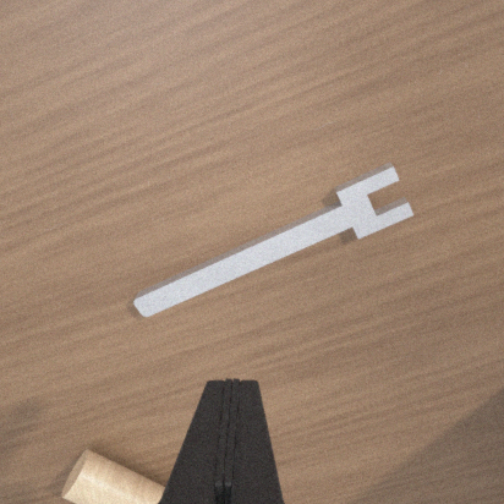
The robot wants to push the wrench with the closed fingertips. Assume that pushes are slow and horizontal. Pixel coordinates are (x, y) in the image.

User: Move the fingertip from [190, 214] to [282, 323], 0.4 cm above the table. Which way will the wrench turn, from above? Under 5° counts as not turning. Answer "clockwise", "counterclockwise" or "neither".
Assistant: counterclockwise
